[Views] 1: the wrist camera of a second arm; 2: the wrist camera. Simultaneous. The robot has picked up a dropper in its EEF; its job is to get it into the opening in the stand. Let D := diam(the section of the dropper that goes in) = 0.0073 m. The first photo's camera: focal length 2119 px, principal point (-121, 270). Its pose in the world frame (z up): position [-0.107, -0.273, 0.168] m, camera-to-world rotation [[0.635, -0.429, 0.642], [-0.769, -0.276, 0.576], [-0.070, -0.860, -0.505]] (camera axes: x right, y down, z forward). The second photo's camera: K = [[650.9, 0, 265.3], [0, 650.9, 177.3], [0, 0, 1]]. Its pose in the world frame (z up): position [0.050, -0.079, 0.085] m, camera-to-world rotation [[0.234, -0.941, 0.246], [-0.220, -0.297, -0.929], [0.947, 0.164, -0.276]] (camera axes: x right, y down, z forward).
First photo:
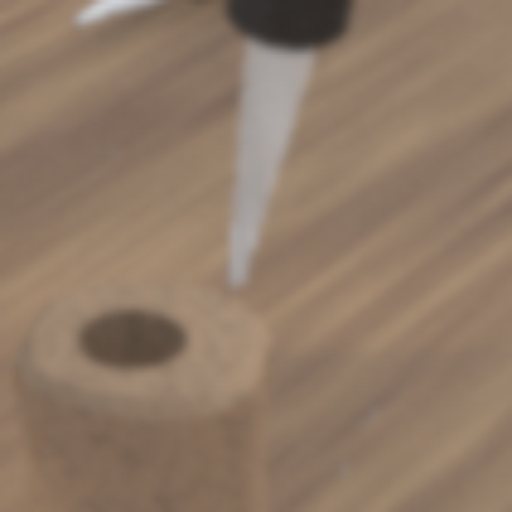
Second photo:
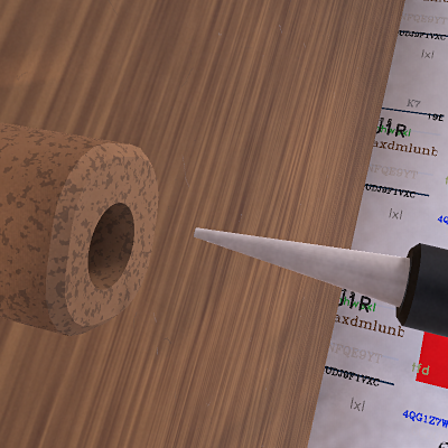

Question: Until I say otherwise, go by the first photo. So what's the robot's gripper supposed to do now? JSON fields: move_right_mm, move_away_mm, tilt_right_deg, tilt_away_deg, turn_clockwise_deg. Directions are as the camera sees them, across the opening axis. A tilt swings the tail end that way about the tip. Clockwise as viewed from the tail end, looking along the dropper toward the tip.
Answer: {"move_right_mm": -11.2, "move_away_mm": 0.4, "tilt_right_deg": -8, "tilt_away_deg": 6, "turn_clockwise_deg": 0}
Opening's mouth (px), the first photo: (131, 339)
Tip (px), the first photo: (235, 282)
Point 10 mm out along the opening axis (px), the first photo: (131, 261)
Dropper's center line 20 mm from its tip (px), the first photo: (265, 126)
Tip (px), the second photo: (195, 232)
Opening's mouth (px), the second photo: (112, 246)
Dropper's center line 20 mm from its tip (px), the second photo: (324, 263)
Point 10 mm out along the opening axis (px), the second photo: (177, 260)
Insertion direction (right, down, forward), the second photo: [-0.95, -0.16, 0.28]
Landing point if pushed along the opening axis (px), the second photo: (150, 223)
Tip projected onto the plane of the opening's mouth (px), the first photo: (234, 341)
